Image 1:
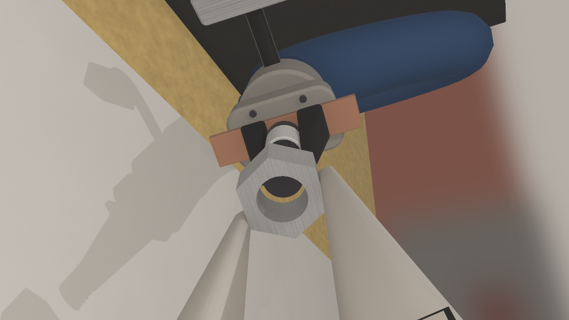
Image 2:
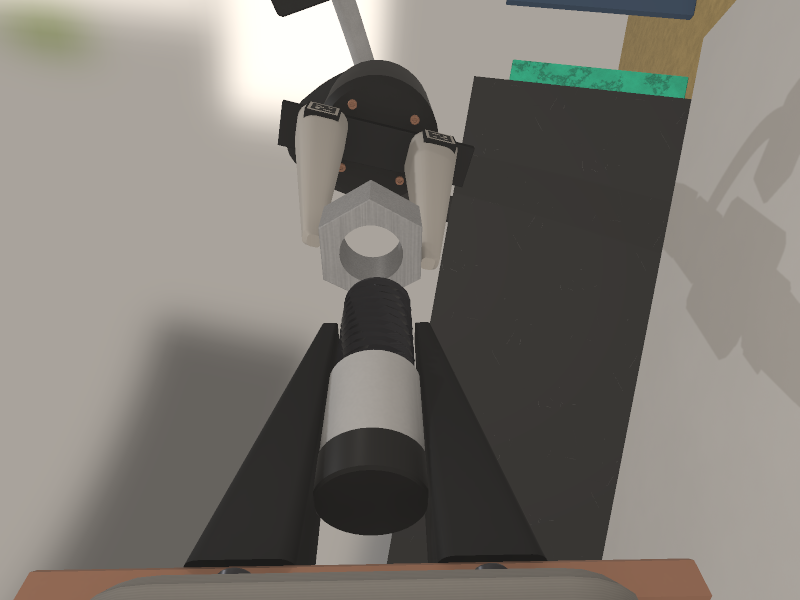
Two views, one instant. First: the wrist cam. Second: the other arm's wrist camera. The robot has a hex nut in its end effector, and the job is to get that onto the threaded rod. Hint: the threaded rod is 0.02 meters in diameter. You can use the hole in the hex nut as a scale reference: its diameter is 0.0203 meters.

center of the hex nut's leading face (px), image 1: [282, 181]
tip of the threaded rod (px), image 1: [282, 179]
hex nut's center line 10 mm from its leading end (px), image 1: [282, 191]
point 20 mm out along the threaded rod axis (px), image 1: [282, 198]
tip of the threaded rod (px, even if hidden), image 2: [377, 303]
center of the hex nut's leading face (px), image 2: [371, 254]
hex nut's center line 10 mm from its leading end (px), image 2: [371, 240]
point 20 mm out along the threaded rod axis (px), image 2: [378, 268]
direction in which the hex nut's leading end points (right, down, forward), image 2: [0.03, 0.55, -0.83]
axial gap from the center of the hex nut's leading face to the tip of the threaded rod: 18 mm
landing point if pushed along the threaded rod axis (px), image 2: [369, 285]
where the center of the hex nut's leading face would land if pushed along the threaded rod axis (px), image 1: [283, 166]

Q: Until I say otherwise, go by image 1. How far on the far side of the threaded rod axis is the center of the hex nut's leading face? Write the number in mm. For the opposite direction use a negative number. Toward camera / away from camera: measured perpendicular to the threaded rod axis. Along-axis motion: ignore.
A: -7

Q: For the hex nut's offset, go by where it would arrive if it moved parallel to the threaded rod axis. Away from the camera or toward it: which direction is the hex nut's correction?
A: Away from the camera.

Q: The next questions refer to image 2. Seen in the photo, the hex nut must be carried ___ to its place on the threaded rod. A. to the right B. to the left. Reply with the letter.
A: A

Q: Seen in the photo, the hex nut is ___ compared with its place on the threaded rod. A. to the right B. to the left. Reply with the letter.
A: B
